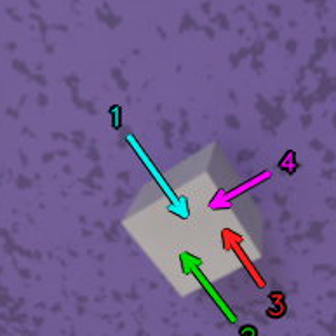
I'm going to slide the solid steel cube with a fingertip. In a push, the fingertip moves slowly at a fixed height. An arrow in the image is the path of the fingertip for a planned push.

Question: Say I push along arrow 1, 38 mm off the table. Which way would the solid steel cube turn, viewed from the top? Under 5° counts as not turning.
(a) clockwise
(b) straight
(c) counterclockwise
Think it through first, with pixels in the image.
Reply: The push goes from (129, 137) to (184, 214).
In the image, it goes mostly down.
The center of mass is at (199, 218). Projected to the push's height, it's at (196, 229).
The push's line passes through the center of mass.
Pushing down, through the center of mass, slides it with almost no turn.
Answer: b
